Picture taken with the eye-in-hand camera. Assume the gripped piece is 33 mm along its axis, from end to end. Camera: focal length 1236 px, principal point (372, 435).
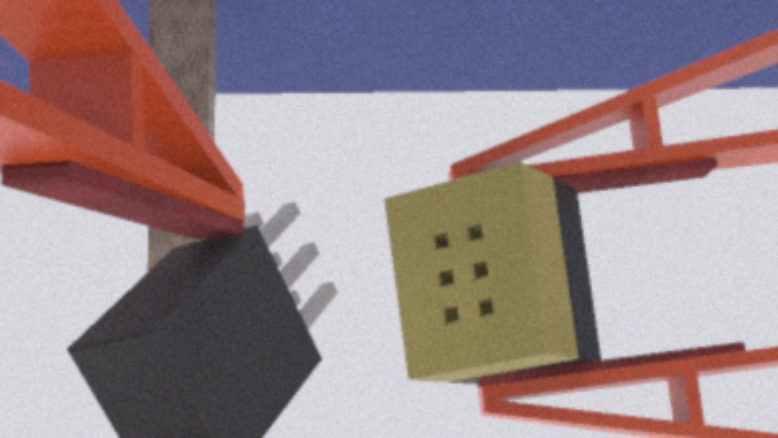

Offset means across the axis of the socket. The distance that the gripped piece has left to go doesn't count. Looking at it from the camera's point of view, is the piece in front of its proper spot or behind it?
behind

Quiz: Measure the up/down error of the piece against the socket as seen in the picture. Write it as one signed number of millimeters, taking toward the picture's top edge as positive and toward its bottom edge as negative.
-2.5 mm

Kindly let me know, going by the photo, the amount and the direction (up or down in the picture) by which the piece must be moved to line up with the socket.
Up, 2.5 mm

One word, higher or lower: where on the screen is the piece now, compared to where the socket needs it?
lower

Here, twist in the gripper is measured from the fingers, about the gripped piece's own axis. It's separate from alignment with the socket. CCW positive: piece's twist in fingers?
+9°

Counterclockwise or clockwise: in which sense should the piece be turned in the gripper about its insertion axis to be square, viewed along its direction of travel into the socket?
Clockwise

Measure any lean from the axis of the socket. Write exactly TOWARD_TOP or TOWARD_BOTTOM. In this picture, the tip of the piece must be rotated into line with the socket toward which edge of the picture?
TOWARD_BOTTOM

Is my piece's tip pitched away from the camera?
Yes.
